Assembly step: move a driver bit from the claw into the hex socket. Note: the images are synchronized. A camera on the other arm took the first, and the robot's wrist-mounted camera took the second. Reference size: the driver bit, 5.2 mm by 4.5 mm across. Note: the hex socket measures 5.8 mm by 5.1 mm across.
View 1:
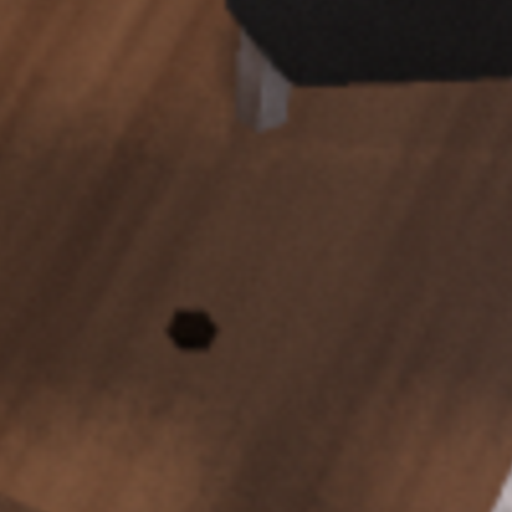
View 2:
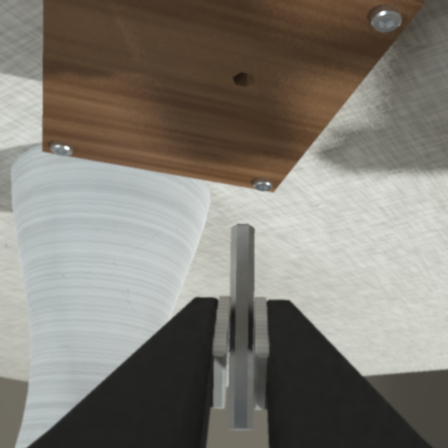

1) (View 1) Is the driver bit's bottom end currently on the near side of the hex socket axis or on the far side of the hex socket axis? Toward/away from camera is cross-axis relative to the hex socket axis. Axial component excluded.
near side
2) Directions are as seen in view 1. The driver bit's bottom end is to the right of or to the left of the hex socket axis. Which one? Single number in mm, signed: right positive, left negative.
0.5
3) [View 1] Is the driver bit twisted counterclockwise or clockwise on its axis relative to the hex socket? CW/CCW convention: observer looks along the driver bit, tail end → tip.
counterclockwise
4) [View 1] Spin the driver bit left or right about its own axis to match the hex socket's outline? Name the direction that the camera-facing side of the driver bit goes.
left
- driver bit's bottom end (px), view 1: [261, 110]
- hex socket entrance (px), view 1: [191, 330]
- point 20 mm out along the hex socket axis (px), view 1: [223, 219]
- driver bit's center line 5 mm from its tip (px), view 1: [264, 75]
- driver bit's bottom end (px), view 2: [242, 226]
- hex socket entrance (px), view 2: [244, 79]
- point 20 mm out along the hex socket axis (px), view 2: [241, 153]
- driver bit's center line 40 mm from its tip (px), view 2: [240, 413]
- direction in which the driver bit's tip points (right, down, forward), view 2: [0.01, -0.98, 0.21]
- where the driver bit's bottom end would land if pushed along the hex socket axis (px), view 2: [248, 78]
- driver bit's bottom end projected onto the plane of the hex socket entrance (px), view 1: [194, 338]
